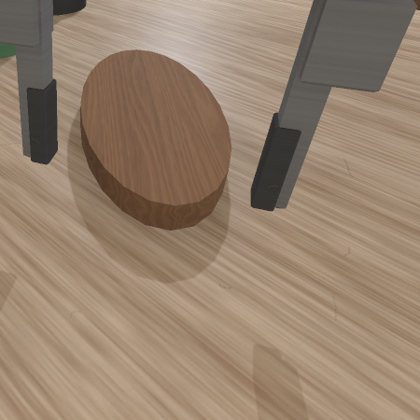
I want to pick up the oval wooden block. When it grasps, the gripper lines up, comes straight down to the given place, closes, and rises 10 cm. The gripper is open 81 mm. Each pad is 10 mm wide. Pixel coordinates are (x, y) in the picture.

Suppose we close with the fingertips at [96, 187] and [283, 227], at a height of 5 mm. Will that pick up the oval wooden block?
No
